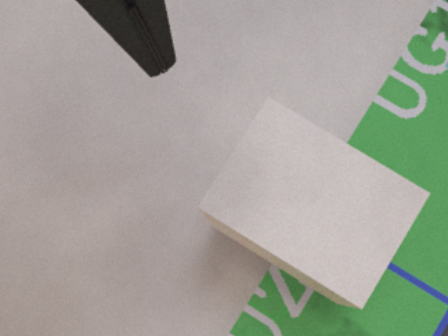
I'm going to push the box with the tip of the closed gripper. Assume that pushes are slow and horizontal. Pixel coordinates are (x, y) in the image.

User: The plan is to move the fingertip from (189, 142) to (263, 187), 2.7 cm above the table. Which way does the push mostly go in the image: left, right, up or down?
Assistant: right

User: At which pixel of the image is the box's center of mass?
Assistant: (306, 212)

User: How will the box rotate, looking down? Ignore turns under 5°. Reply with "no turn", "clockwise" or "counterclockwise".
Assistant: no turn
